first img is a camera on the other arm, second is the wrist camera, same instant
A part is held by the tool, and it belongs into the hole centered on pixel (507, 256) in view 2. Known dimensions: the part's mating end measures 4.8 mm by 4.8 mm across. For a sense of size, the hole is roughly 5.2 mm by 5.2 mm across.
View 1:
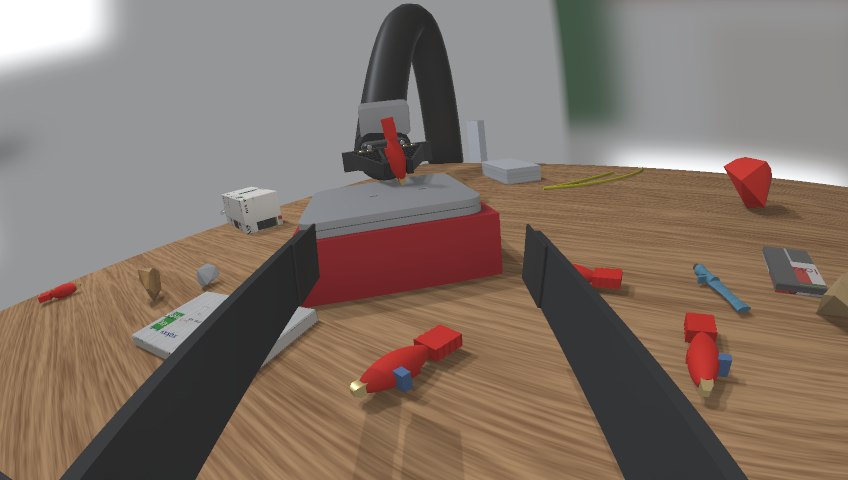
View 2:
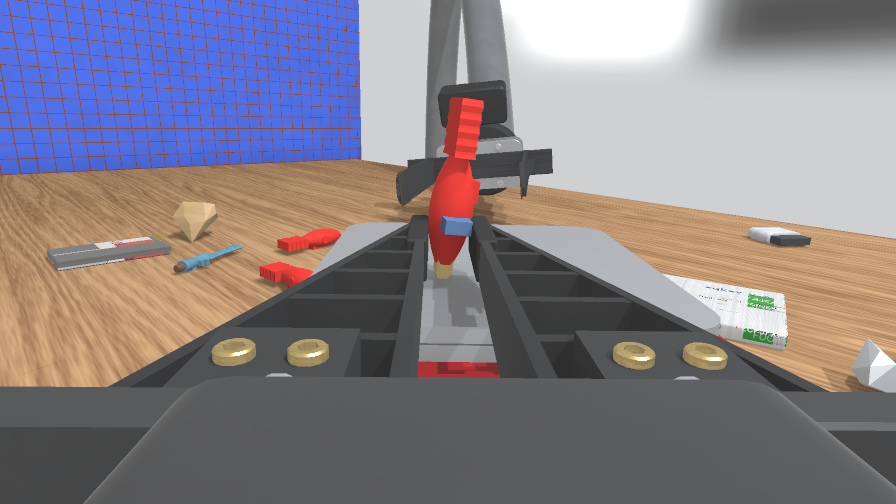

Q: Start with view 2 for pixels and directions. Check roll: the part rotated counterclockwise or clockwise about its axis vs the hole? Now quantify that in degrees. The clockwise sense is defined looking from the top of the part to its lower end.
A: Unclear from this view: somewhere between 14 degrees clockwise and 16 degrees counterclockwise. A closer look or another angle would help.
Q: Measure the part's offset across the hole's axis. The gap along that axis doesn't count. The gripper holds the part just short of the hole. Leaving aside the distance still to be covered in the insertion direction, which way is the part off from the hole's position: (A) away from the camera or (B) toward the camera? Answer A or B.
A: B
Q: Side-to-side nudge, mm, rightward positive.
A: 21.2 mm
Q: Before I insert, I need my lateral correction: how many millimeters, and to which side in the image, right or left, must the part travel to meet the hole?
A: 21.2 mm, right
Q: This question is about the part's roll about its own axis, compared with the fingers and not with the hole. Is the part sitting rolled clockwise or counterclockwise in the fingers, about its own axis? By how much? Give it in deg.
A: Can't tell exactly from this view: probably between 12 degrees clockwise and 18 degrees counterclockwise. I'd look again from closer, or from another side.
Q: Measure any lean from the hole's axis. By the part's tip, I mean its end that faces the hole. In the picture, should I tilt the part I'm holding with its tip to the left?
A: No
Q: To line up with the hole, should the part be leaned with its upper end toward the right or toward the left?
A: Its upper end should be leaned toward the left.
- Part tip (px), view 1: [403, 184]
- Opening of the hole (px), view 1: [373, 195]
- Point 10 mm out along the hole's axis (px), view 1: [371, 181]
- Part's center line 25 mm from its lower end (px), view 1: [395, 153]
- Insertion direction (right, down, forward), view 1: [0.12, 0.94, 0.31]
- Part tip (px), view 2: [441, 277]
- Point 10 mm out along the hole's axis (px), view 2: [509, 229]
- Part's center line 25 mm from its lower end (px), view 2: [452, 195]
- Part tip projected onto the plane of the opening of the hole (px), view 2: [441, 278]
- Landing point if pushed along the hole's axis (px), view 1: [403, 185]
